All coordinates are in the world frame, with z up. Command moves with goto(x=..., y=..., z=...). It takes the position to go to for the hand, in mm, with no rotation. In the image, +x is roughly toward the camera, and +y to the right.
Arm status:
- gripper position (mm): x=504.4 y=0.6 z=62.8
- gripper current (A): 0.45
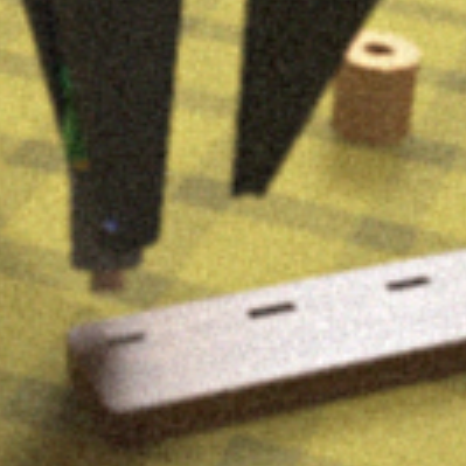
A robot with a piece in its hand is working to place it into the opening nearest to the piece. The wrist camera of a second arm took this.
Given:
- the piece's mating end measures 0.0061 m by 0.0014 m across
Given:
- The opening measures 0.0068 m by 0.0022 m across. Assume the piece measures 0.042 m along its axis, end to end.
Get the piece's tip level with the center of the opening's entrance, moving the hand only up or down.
goto(x=504.4, y=0.6, z=57.6)
